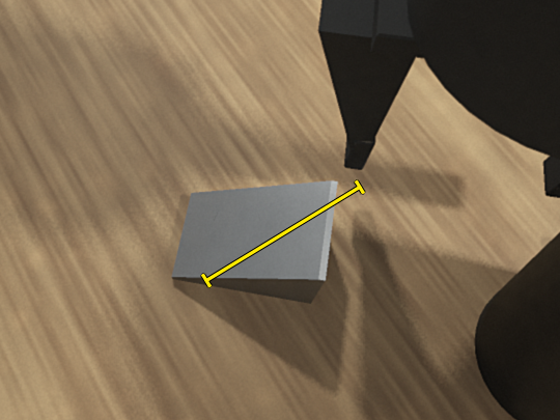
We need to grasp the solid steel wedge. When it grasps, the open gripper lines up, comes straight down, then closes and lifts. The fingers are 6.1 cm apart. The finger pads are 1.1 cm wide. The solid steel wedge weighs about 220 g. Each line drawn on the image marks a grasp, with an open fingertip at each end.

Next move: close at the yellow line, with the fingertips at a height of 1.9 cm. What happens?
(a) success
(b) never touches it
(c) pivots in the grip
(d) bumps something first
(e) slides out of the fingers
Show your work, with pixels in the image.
Open fingertips: (206, 280) and (359, 187)
Way in: clear.
The fingers overlap it by 1.2 cm from their tips.
They meet a corner or a slope.
That's too steep for friction to hold.
Answer: e
